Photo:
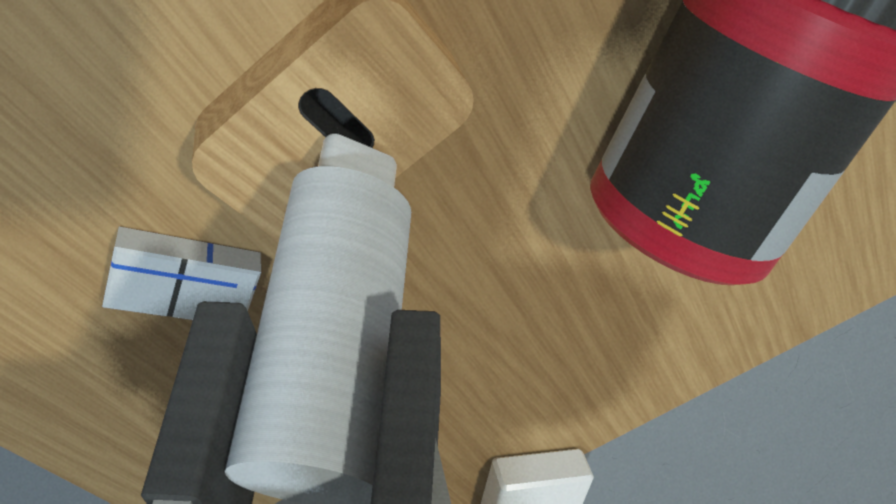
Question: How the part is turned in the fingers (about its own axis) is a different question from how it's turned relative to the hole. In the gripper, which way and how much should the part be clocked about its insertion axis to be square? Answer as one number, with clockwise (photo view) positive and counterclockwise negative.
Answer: -29°
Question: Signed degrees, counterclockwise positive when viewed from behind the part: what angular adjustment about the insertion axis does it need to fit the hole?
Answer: -25
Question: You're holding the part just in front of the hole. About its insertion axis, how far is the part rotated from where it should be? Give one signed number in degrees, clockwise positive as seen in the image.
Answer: -25°
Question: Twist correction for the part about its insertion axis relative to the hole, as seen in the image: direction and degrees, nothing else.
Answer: clockwise 25°
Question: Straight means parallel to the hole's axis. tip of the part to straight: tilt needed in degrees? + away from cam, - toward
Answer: +13°
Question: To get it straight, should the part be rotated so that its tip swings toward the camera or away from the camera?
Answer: Away from the camera
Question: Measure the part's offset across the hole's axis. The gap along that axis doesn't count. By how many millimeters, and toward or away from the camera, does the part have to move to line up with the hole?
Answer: 4.7 mm toward the camera.
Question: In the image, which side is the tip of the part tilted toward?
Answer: Right
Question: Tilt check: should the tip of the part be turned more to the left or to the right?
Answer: left
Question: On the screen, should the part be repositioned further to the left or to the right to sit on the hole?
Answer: It should be repositioned further to the left.
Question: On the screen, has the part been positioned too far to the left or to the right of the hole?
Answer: It has been positioned too far to the right.
